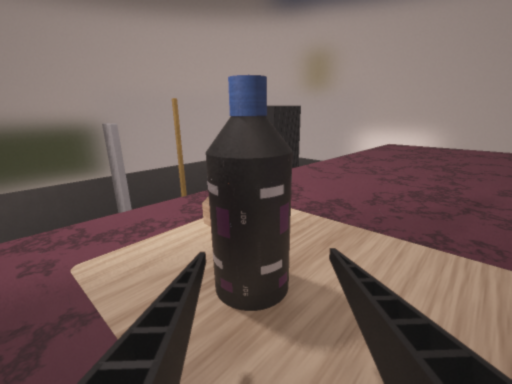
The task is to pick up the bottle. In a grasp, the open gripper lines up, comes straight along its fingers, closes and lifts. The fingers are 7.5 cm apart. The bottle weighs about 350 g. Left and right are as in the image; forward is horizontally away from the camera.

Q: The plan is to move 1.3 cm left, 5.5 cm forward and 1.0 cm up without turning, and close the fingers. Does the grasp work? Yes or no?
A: Yes

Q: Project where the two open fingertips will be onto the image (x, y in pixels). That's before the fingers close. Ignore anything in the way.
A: [201, 208] and [294, 206]

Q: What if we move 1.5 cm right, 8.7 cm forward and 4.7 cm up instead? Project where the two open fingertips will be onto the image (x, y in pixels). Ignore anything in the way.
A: [237, 154] and [323, 153]

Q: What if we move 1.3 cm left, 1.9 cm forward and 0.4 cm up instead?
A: [191, 235] and [303, 233]
